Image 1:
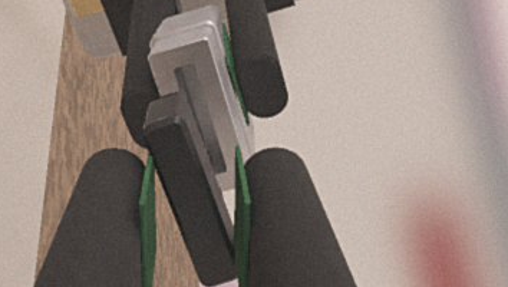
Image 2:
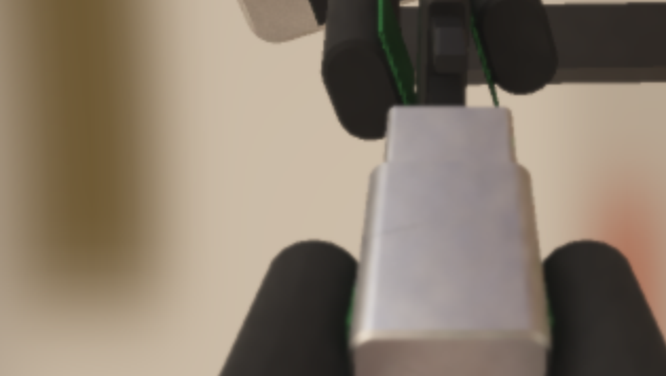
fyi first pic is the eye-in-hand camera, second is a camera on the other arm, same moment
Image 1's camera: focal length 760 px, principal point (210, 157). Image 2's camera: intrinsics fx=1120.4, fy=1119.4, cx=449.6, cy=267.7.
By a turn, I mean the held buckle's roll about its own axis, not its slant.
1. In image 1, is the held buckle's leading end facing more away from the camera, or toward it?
Away
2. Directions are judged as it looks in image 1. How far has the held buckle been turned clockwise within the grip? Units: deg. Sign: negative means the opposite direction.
-19
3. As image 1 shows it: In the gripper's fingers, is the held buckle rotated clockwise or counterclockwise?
Counterclockwise
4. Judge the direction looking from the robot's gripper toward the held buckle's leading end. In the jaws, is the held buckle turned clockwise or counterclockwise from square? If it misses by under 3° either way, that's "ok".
Counterclockwise
